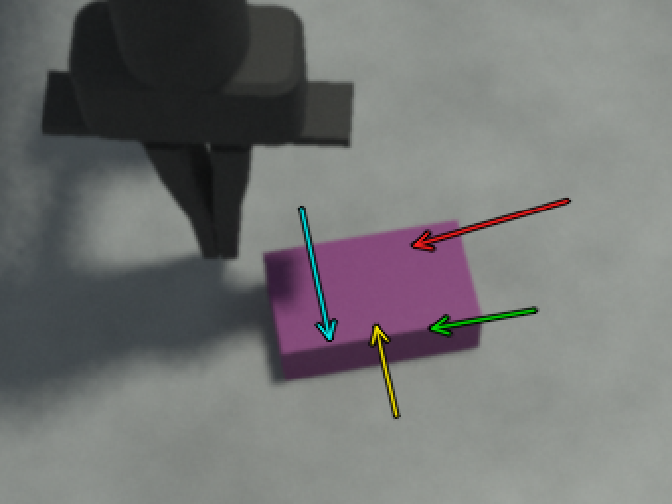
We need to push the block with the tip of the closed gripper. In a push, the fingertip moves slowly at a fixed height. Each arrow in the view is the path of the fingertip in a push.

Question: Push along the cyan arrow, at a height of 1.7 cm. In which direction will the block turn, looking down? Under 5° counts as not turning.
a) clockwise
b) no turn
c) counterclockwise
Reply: c
